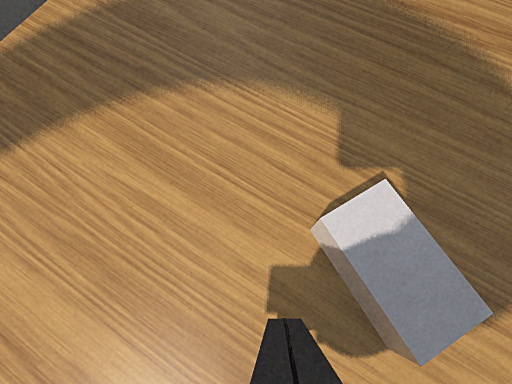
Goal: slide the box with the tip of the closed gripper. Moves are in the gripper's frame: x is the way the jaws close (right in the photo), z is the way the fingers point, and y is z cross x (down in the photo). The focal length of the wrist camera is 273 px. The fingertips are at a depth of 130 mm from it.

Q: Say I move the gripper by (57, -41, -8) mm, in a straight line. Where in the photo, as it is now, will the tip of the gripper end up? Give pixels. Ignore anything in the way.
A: (415, 249)

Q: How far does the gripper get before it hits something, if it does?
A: About 32 mm

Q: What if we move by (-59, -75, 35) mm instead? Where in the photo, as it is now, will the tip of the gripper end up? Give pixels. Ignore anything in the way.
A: (182, 176)

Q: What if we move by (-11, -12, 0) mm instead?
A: (261, 307)

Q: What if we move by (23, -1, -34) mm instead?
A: (358, 380)
